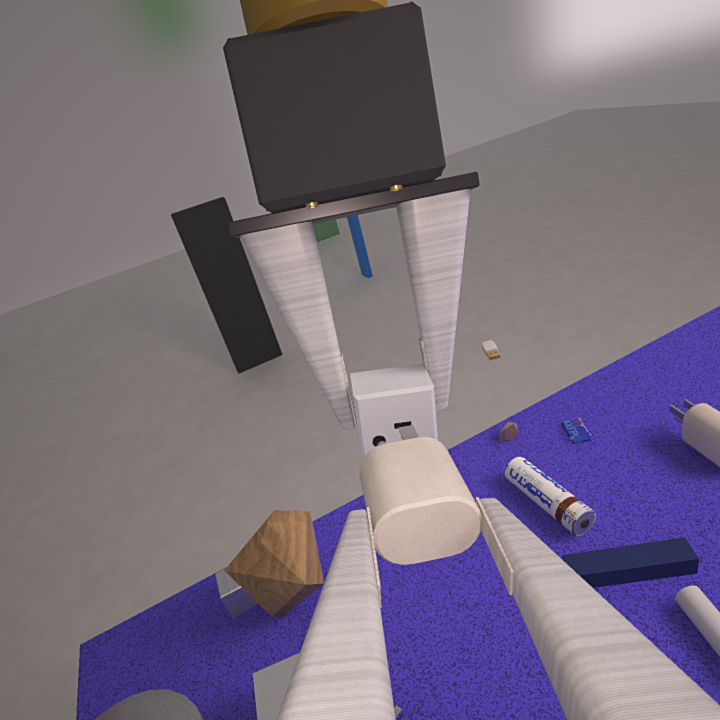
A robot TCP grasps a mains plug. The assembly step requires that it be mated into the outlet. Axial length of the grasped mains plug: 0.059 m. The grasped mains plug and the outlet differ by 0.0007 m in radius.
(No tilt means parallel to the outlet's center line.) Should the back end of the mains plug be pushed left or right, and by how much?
Left, 3°
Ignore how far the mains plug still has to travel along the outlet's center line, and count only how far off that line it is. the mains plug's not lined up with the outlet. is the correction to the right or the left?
to the left
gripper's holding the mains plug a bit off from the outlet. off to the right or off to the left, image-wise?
to the right
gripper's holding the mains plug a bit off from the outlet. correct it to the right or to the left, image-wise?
to the left
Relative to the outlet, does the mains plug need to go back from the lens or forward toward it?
Back from the lens, 2 mm.
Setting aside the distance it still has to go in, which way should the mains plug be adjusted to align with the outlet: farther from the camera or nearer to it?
Farther
